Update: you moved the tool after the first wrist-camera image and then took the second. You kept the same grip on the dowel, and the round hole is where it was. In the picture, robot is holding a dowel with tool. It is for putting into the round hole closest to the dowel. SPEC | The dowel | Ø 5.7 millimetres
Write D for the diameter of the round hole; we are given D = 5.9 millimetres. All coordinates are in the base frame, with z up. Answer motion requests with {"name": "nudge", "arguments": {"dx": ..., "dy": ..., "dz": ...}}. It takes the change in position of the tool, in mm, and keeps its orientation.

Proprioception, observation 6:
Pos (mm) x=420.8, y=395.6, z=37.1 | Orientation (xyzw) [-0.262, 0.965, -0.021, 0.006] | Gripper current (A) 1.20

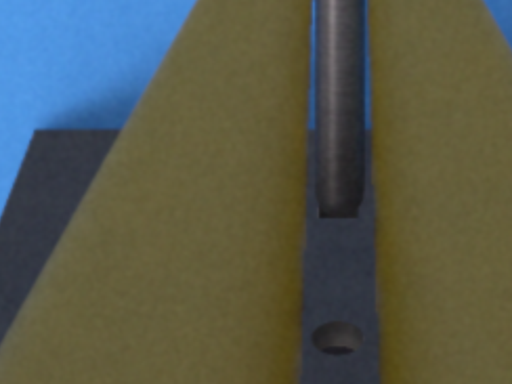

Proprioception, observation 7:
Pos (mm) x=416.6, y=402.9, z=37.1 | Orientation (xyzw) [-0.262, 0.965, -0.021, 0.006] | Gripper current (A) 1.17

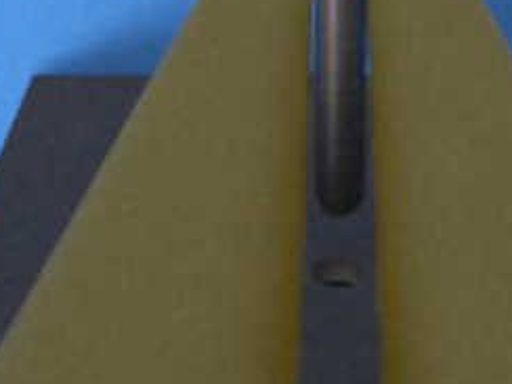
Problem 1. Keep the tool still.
{"name": "nudge", "arguments": {"dx": 0.0, "dy": 0.0, "dz": 0.0}}
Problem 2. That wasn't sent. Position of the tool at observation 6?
x=420.8, y=395.6, z=37.1
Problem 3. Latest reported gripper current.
1.17 A
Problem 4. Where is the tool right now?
x=416.6, y=402.9, z=37.1
